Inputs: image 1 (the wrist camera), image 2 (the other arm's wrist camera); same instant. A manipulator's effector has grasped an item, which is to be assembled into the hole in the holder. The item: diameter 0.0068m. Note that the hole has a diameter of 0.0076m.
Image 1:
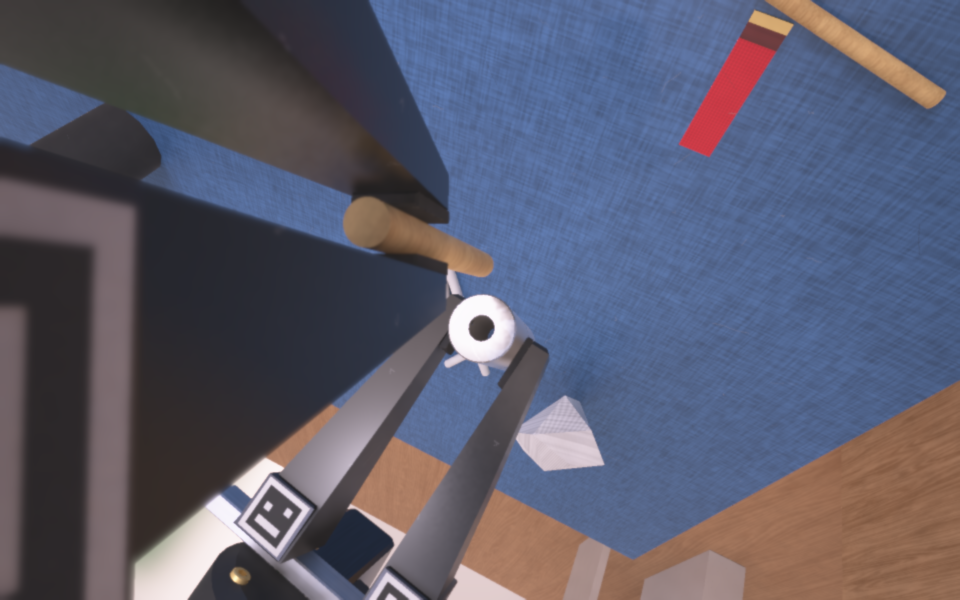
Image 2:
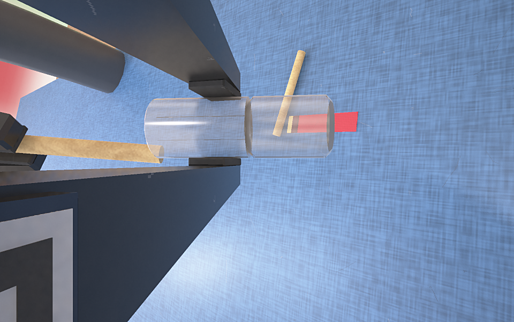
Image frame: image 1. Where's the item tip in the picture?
[481, 264]
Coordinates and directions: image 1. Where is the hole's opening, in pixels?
[481, 328]
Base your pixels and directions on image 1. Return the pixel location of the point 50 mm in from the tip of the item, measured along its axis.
[422, 242]
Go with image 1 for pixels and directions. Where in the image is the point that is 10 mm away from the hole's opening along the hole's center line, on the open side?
[473, 323]
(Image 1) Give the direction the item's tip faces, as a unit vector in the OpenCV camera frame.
[0.21, 0.01, 0.98]
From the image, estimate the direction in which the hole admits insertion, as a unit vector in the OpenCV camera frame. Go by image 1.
[0.20, 0.17, 0.96]
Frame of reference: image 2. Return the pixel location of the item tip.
[161, 154]
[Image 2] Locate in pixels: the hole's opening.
[158, 128]
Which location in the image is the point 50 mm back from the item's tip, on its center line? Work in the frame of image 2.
[26, 144]
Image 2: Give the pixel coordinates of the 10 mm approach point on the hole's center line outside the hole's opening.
[129, 129]
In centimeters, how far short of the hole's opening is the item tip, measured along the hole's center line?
0.57 cm
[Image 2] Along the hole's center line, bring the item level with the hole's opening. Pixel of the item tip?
[175, 154]
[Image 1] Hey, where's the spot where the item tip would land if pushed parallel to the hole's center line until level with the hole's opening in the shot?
[485, 269]
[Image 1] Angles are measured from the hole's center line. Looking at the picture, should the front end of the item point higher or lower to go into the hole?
lower
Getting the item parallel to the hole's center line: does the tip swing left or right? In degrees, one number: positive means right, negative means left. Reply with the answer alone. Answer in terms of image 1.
-1
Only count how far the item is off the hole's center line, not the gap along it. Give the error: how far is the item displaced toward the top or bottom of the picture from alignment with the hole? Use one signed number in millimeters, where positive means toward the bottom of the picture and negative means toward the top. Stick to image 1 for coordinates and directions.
-16.6 mm
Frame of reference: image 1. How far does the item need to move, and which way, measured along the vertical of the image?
16.6 mm toward the bottom
